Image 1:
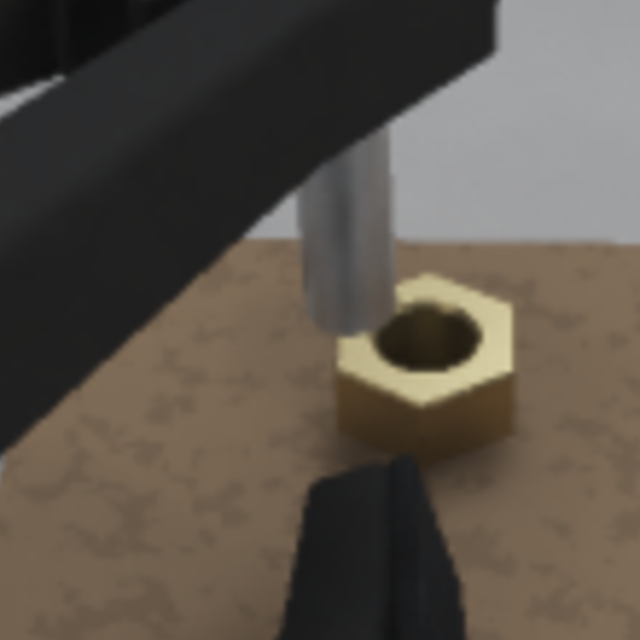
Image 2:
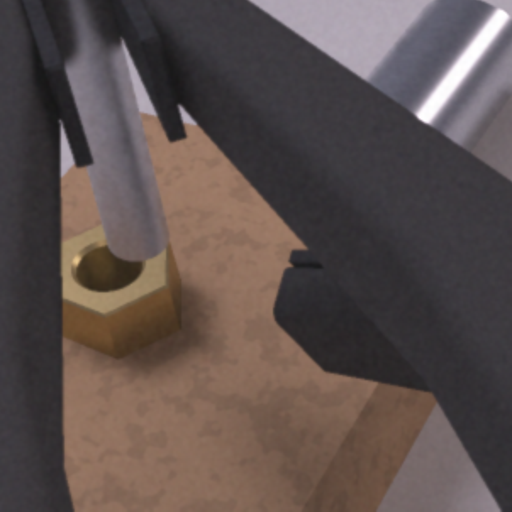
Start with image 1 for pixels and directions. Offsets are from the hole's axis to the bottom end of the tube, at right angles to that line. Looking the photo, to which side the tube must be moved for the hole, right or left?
Right
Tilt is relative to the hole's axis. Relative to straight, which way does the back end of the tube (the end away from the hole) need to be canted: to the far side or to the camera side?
Far side
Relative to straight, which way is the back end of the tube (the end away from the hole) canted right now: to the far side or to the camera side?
Camera side
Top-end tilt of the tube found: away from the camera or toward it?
The top end is tilted 3° toward the camera.
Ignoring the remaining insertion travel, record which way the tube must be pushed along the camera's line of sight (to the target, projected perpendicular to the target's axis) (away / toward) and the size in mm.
Away, 14.3 mm
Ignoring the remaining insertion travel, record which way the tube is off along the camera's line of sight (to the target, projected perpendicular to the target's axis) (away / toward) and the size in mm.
Toward, 14.3 mm
